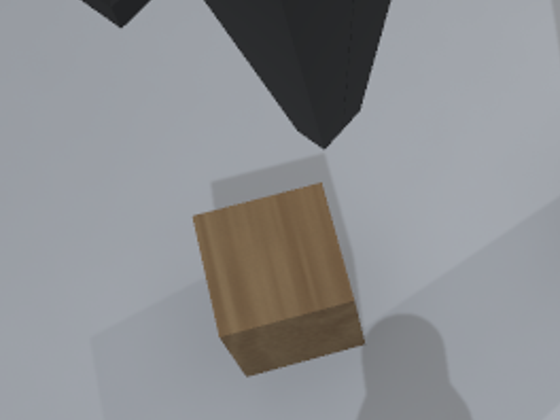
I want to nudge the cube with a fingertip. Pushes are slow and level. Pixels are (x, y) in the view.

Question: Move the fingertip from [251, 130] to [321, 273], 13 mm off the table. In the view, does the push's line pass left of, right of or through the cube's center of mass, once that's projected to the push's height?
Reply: Right of it

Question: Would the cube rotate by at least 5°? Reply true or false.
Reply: true
